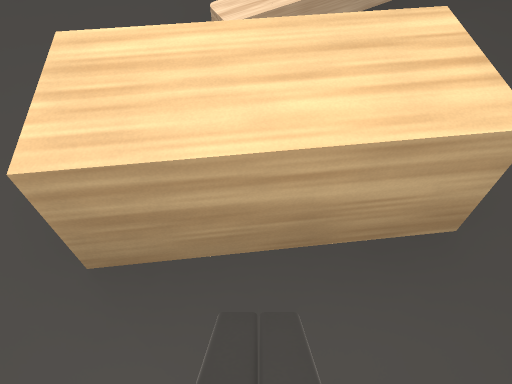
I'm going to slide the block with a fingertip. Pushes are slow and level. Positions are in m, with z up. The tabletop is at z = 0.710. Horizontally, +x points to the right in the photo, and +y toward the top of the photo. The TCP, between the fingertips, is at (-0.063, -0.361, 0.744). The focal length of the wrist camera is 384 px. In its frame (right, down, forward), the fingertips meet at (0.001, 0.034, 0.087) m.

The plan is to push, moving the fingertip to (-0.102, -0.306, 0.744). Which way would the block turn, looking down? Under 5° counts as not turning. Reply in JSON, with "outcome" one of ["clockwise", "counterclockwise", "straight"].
{"outcome": "clockwise"}

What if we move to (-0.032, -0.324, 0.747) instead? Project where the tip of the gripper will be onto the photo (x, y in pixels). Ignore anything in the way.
(370, 196)
